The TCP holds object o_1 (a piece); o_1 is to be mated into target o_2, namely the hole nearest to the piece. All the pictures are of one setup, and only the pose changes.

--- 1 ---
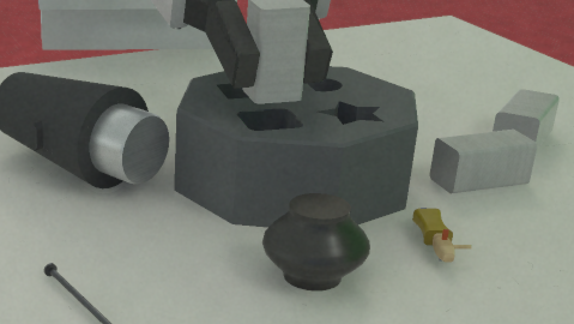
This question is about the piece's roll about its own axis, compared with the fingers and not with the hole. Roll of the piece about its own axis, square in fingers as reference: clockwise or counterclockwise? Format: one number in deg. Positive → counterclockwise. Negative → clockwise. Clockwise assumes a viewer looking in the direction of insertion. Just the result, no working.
0

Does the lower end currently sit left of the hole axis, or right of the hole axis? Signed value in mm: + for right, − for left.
0.0

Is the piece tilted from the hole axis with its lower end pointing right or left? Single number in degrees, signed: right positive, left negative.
0

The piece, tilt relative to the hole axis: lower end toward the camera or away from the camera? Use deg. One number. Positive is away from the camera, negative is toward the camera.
0

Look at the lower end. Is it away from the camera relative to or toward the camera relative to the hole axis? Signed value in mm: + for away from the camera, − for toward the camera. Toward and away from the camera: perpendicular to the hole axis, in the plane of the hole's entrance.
0.0
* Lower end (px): x=271, y=94
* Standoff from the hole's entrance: 10.7 mm

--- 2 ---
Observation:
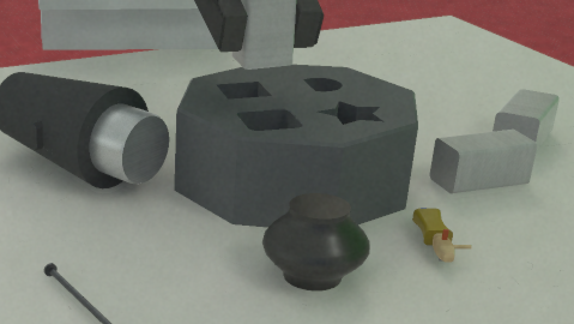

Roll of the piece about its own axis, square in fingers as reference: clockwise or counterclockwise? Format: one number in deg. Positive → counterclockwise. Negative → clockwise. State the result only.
1

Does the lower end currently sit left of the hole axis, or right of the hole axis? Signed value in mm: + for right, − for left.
-4.8

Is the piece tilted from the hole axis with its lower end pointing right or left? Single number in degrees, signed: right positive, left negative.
2

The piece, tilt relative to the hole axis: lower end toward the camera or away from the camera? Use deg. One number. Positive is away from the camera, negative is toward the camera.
1

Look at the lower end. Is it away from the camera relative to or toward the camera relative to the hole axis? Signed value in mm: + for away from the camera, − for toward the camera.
-5.7
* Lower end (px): x=261, y=59
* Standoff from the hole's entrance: 26.5 mm
